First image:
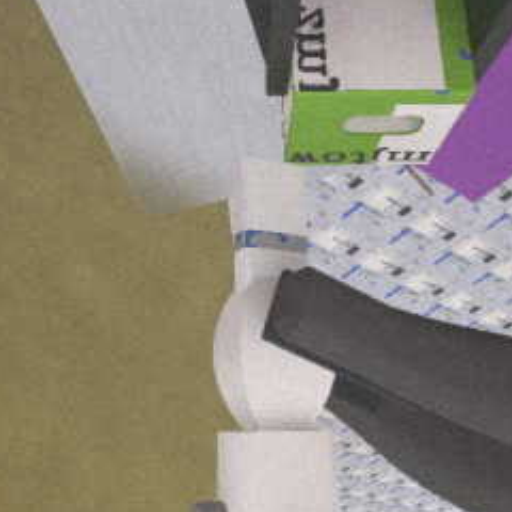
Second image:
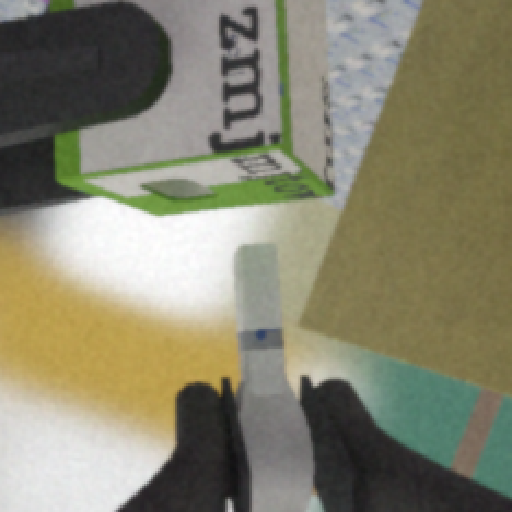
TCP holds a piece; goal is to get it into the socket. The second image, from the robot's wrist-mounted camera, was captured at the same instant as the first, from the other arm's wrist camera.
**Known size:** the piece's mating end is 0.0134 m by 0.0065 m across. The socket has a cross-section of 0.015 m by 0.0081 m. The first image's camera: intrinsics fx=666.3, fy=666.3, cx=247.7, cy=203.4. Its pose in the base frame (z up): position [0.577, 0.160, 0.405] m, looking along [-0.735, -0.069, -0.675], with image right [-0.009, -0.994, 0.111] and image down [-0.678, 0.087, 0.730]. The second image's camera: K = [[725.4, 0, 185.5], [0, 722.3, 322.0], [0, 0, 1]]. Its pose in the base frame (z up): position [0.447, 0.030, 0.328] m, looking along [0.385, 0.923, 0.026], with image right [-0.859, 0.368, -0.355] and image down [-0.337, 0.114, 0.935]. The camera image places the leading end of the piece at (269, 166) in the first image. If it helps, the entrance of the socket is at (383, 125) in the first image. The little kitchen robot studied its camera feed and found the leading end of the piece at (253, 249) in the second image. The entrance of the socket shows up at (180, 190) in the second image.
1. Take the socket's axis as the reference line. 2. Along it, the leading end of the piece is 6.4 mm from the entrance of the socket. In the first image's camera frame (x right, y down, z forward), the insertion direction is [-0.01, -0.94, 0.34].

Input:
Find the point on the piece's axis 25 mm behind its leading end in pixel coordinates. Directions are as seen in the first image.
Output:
(272, 297)
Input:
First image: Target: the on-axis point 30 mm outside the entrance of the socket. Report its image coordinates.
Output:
(397, 282)
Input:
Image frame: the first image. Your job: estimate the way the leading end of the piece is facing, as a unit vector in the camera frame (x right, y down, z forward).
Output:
[-0.01, -0.95, 0.32]
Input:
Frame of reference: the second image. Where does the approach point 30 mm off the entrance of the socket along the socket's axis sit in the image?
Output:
(189, 397)
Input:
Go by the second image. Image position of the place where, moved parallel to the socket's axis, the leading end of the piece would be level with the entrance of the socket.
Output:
(252, 211)
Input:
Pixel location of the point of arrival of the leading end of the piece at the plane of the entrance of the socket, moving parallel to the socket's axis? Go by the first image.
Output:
(268, 136)
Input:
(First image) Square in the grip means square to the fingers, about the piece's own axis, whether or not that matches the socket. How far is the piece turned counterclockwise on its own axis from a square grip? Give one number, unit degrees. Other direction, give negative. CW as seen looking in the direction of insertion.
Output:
0
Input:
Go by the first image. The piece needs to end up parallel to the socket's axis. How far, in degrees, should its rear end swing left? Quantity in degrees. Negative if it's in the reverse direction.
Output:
0
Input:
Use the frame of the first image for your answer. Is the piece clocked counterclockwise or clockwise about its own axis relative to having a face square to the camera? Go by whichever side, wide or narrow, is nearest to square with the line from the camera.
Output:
clockwise
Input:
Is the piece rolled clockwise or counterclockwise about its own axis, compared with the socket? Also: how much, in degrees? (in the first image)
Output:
24° clockwise
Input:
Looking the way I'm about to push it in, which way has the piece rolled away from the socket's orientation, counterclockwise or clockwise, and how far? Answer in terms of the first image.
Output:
Clockwise, 24°.
